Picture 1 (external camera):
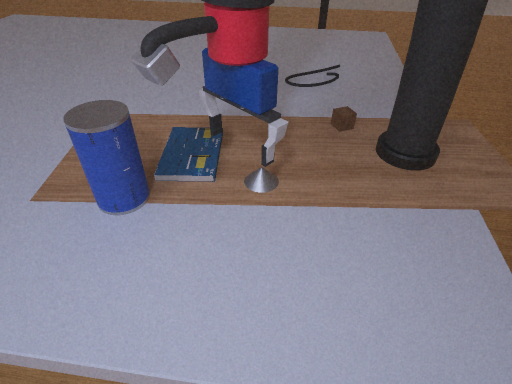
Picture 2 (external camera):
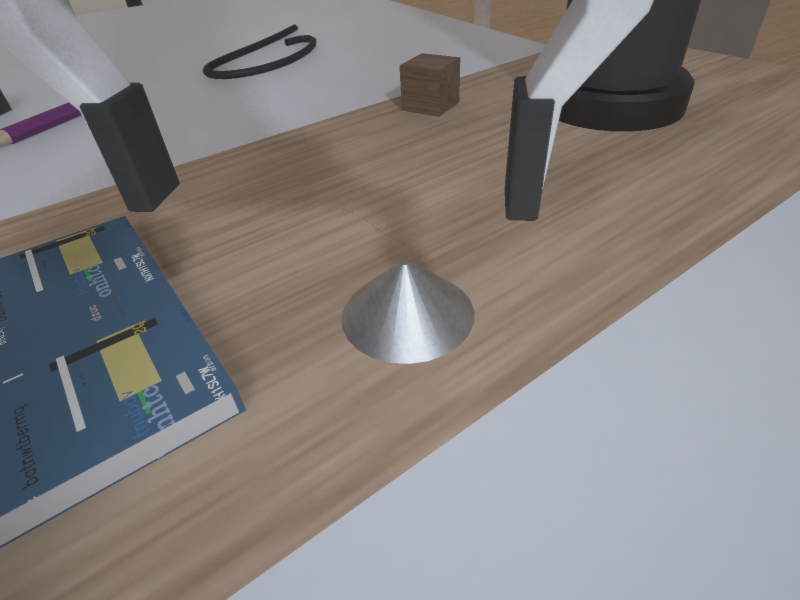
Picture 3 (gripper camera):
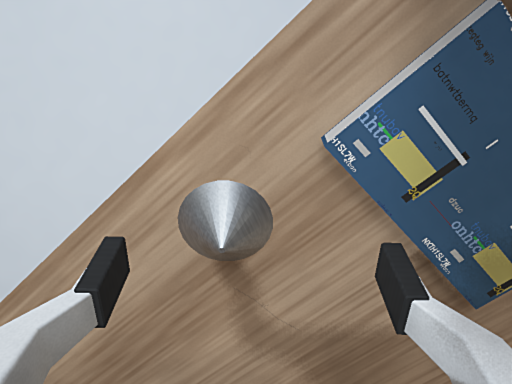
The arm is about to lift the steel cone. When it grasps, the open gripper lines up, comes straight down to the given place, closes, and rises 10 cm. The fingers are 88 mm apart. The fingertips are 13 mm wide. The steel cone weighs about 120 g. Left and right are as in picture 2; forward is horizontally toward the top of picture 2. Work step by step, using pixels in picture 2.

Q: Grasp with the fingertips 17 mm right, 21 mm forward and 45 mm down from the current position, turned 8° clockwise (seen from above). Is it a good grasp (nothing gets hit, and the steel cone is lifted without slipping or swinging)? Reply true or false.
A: Open fingertips: [288, 267] and [535, 300]
Their height above the table: 15 mm
Way in: clear.
The fingers overlap it by 8 mm from their tips.
They meet a corner or a slope.
That's too steep for friction to hold.
Answer: false
